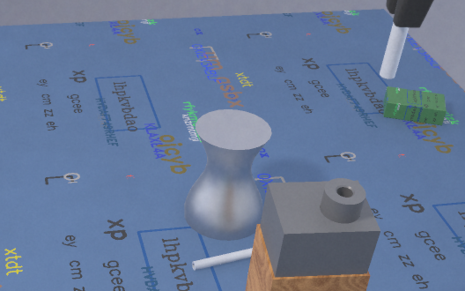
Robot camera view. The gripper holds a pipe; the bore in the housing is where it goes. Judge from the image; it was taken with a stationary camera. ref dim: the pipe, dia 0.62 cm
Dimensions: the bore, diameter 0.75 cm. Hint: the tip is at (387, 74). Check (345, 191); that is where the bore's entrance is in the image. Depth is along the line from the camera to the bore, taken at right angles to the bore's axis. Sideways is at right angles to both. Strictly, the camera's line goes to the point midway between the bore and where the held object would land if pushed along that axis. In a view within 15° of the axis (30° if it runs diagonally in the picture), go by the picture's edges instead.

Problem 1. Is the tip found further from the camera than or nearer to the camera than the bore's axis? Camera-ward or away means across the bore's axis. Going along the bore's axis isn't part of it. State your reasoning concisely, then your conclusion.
Tip at (387, 74), bore at (345, 191)
Gap along the axis ≈ 65.2 mm
Pushed straight in, it lands at (353, 196)
Its miss has a component of 3.2 px nearer to the camera
Scale that way ≈ 1.35 px/mm
Offset = 3.2 / 1.35 = 2.4 mm
=> Nearer
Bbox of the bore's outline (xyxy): [337, 186, 353, 196]
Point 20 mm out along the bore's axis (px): (354, 157)
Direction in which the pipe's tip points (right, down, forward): [-0.04, 0.75, 0.66]
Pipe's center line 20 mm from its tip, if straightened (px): (399, 30)
